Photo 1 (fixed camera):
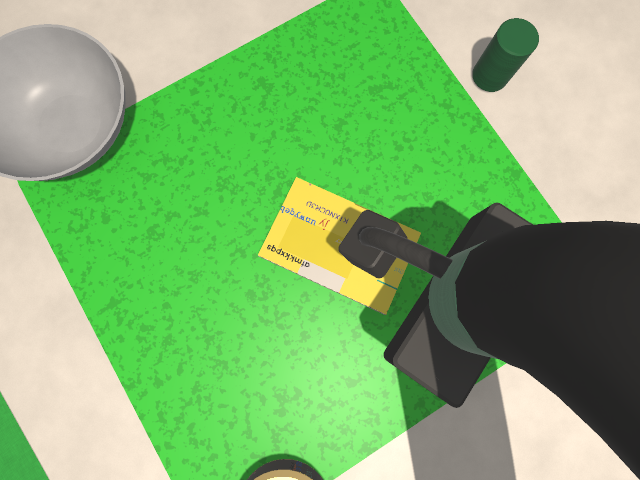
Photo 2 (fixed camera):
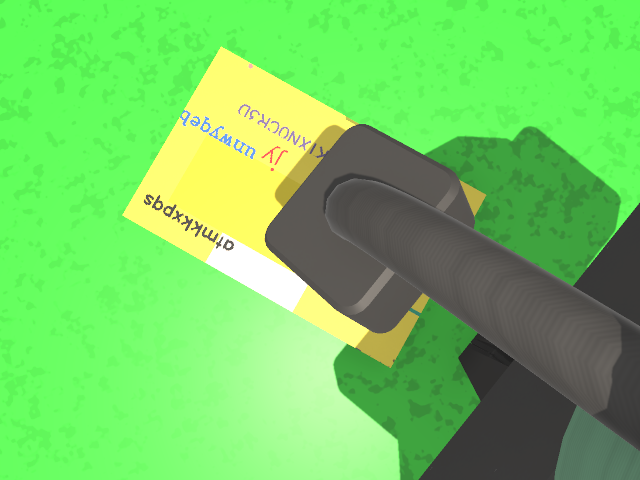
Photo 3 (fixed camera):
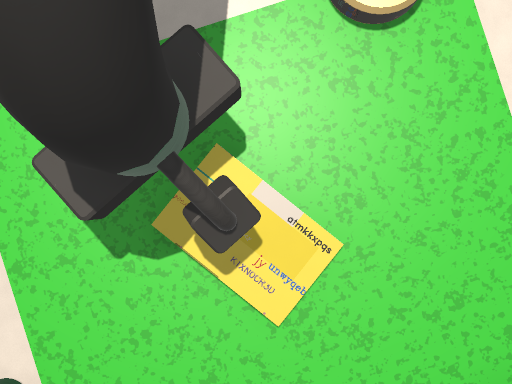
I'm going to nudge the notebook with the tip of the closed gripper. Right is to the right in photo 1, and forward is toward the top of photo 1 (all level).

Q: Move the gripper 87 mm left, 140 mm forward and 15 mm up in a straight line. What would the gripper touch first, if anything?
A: The notebook
